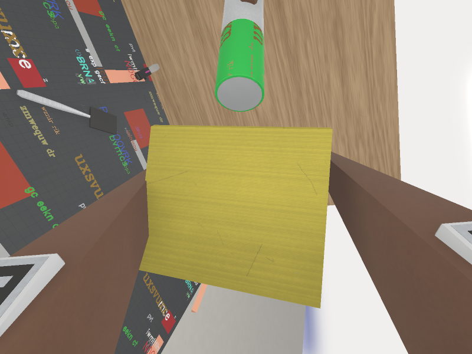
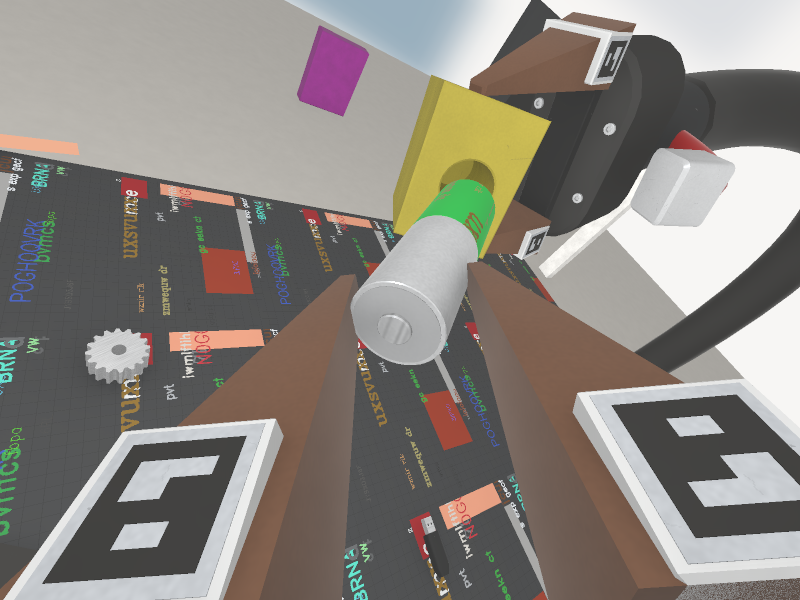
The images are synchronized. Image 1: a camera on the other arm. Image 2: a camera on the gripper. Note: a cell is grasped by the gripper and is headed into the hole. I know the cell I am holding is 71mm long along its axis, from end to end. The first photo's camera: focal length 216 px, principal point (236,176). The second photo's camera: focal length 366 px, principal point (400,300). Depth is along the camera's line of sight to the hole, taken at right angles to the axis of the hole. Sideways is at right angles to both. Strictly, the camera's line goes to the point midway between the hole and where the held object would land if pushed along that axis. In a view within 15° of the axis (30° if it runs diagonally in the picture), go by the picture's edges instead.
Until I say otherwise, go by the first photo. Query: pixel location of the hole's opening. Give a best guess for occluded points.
(238,139)
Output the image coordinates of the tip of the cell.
(239,95)
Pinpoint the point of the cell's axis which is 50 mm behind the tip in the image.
(243,21)
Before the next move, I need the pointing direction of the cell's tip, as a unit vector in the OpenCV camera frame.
[-0.04, 0.92, -0.40]
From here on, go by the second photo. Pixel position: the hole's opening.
(467,189)
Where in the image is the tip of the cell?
(464,209)
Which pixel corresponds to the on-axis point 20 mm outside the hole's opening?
(477,206)
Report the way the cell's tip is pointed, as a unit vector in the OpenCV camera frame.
[0.34, -0.53, 0.78]
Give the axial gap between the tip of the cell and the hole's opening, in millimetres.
19.6 mm
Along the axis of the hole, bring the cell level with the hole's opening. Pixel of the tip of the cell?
(456,192)
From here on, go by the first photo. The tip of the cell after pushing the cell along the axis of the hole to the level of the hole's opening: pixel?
(235,141)
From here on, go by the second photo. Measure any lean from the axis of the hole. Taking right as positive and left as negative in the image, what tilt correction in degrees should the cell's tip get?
-18°
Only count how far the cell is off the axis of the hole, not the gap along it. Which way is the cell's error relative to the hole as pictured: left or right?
Left
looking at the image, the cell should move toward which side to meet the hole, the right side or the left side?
the right side
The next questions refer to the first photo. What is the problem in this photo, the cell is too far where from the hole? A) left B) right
A
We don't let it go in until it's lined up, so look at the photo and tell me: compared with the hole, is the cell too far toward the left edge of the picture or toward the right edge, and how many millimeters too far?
Toward the left edge, 1.3 mm
